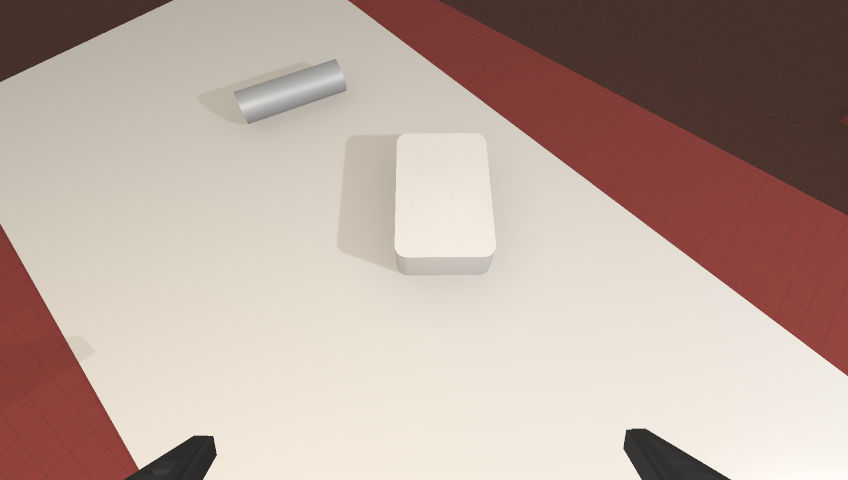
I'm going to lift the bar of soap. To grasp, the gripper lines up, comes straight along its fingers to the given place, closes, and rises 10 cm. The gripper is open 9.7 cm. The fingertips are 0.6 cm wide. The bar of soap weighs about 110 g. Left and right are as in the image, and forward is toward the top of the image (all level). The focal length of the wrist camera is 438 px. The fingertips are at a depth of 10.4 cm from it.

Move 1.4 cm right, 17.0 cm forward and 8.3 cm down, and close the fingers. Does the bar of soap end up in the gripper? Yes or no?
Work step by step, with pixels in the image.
Open fingertips: [362, 129] and [528, 127]
Their height above the table: 5.0 cm
Way in: clear.
Between the pads: nothing. They close 3.0 cm to the side of it.
Answer: No

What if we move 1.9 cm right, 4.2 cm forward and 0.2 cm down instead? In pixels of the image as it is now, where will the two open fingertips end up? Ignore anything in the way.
[317, 281] and [656, 277]

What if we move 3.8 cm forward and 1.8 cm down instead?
[266, 312] and [575, 308]

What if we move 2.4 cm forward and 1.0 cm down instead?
[249, 353] and [592, 348]

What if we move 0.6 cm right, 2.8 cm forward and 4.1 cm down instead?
[299, 359] and [576, 356]

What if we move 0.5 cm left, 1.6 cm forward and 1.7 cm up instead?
[176, 360] and [618, 354]

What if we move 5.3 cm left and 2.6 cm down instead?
[69, 448] and [407, 443]

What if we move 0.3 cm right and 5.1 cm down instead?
[288, 451] and [572, 446]
